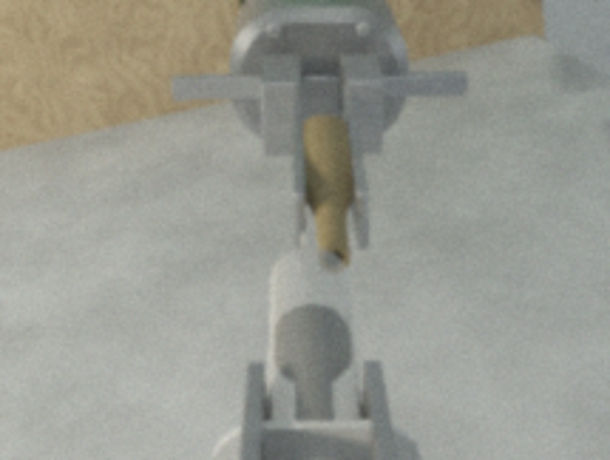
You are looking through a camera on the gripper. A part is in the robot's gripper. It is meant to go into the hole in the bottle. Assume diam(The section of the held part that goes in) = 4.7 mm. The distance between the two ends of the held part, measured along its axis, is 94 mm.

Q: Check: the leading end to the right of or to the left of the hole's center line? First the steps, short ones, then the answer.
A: Leading end at (308, 236), hole at (334, 259)
Gap along the axis ≈ 1.1 mm
Pushed straight in, it lands at (308, 234)
Its miss has a component of 24.5 px left
Scale that way ≈ 3.96 px/mm
Offset = 24.5 / 3.96 = 6.2 mm
=> left

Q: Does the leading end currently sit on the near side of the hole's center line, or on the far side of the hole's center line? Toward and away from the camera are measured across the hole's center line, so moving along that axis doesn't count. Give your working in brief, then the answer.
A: Leading end at (308, 236), hole at (334, 259)
Gap along the axis ≈ 1.1 mm
Pushed straight in, it lands at (308, 234)
Its miss has a component of 26.4 px to the near side
Scale that way ≈ 3.45 px/mm
Offset = 26.4 / 3.45 = 7.7 mm
=> near side

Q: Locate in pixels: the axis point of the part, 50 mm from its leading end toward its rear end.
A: (313, 363)

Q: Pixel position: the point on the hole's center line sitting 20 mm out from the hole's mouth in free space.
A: (338, 304)

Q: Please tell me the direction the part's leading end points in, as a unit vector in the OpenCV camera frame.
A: [0.00, -0.38, 0.92]

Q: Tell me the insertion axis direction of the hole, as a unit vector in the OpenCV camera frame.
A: [0.00, -0.38, 0.92]
